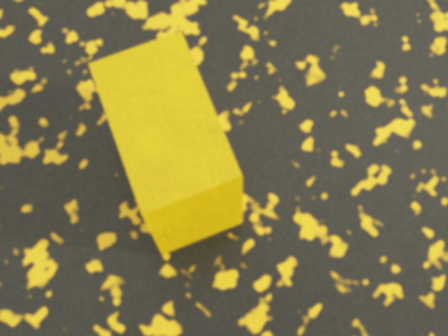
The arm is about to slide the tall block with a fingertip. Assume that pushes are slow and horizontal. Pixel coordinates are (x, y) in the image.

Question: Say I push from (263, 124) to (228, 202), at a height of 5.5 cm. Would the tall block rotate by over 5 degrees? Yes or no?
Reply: Yes
